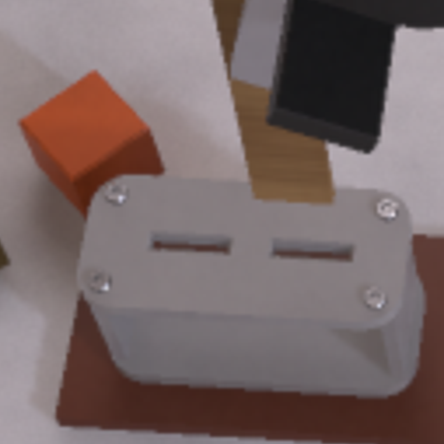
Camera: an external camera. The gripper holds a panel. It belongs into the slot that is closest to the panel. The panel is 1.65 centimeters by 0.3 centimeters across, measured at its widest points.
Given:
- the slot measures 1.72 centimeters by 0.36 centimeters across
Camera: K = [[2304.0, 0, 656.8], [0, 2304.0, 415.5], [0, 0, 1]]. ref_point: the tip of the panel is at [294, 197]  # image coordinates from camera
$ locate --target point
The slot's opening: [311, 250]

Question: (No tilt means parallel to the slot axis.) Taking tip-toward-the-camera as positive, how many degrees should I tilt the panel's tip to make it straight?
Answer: -7 degrees
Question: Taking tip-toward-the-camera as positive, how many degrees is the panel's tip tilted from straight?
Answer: 7 degrees
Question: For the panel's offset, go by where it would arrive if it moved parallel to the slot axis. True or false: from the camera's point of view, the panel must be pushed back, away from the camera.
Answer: False
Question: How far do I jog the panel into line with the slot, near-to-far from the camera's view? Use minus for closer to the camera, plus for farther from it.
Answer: -1.4 mm
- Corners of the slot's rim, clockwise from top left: [272, 240], [351, 245], [349, 260], [270, 255]
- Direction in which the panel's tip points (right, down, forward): [-0.01, 0.54, 0.84]
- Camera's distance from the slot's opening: 50.4 cm
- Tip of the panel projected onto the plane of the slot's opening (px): [307, 245]
